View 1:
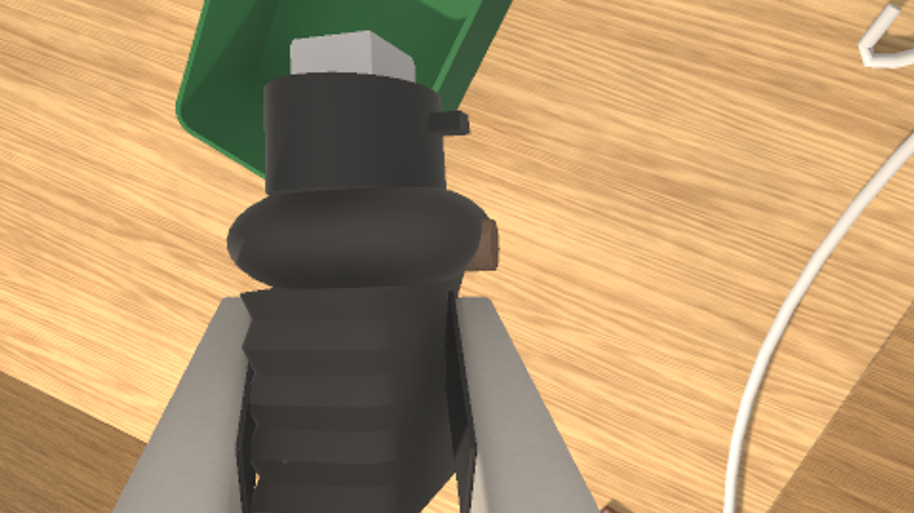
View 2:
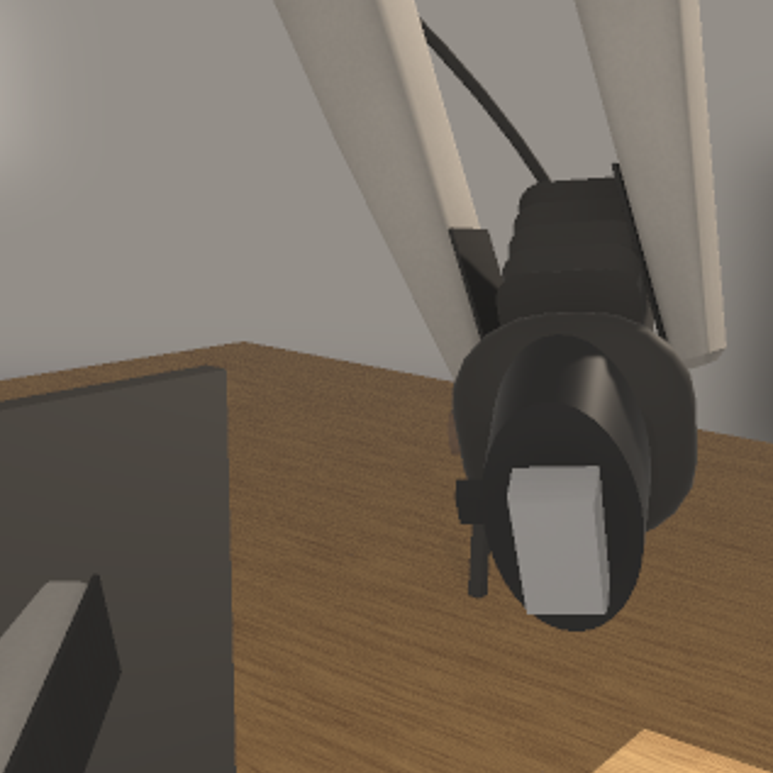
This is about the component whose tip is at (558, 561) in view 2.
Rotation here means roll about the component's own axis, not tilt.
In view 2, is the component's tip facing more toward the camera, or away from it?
toward
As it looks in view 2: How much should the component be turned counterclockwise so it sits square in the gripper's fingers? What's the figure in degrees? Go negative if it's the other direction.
19.2
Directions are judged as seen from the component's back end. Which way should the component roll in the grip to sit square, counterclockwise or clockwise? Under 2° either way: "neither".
clockwise
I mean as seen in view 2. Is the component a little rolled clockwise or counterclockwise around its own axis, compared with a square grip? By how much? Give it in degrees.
clockwise, 19.2°
